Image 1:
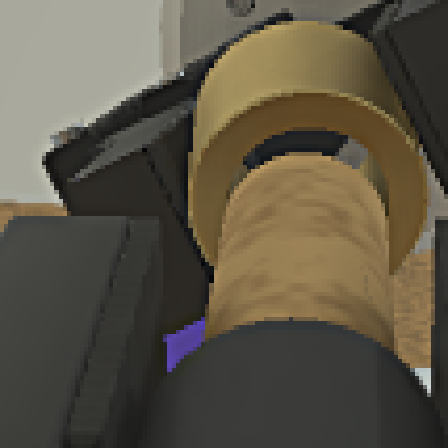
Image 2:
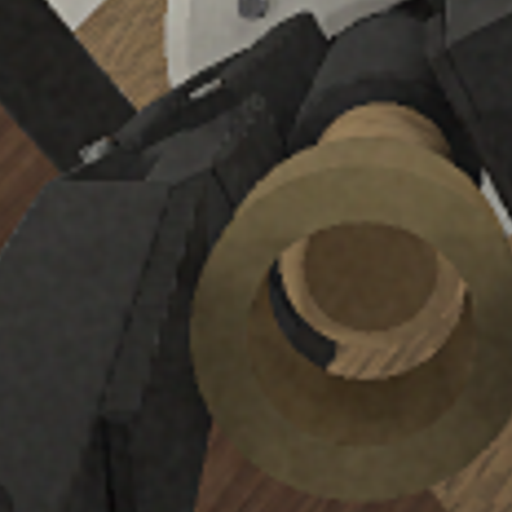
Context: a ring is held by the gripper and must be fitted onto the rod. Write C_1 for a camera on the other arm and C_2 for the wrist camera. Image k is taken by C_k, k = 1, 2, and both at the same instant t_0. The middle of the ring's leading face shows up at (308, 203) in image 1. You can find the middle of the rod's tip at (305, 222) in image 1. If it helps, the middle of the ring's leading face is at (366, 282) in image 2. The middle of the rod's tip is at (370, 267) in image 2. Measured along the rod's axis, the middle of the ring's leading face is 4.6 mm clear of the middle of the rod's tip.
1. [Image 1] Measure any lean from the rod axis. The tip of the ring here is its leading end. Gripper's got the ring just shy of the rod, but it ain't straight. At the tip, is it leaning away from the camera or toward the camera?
Away
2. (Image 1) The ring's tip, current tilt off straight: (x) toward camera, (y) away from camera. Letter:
y
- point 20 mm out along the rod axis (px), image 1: (310, 147)
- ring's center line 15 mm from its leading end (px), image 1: (304, 140)
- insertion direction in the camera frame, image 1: [0.00, 0.38, -0.93]
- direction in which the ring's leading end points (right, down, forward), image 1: [0.05, 0.43, -0.90]
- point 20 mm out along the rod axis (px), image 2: (361, 339)
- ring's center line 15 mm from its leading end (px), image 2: (363, 322)
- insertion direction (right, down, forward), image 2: [-0.02, -0.21, 0.98]
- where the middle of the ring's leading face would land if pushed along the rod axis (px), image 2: (368, 268)
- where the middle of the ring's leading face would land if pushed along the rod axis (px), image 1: (307, 222)
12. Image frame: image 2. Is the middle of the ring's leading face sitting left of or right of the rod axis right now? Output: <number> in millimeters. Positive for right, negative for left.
-0.2
